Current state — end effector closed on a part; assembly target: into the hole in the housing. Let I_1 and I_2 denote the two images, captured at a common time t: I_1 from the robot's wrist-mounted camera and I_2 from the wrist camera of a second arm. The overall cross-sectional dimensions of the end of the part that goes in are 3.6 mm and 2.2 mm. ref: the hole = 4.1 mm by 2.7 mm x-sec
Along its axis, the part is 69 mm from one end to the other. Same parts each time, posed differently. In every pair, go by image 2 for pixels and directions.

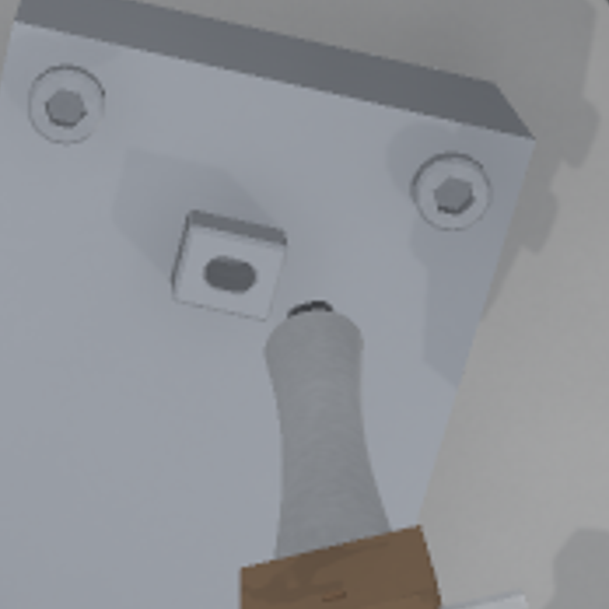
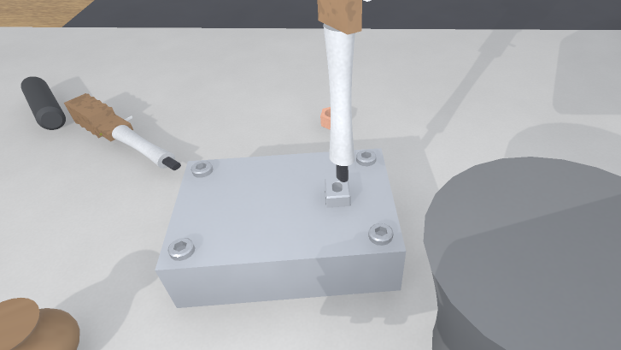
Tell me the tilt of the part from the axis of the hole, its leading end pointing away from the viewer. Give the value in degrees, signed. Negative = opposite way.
-3
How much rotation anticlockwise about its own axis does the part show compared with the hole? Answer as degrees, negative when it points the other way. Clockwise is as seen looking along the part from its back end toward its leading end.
30
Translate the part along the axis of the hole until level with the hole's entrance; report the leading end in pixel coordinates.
[343, 200]

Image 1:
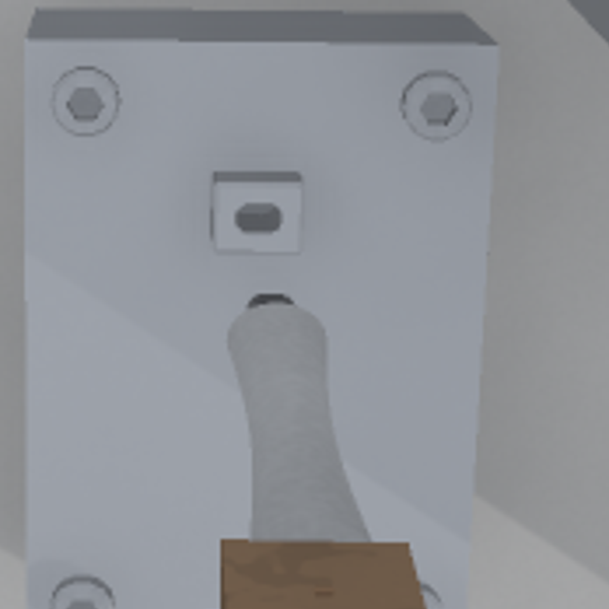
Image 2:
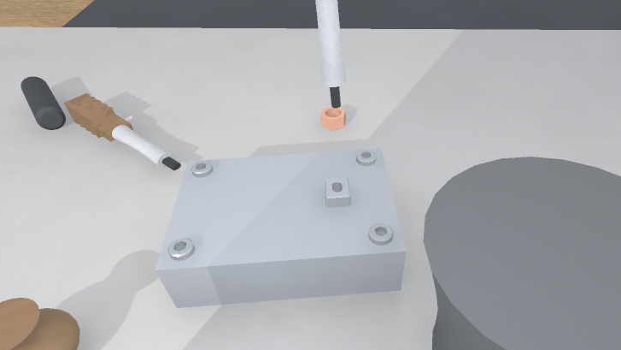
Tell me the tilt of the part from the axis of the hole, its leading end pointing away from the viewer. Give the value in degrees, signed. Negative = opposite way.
-1
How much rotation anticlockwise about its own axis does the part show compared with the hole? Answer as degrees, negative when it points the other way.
0
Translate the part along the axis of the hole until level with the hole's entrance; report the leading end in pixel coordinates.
[339, 184]
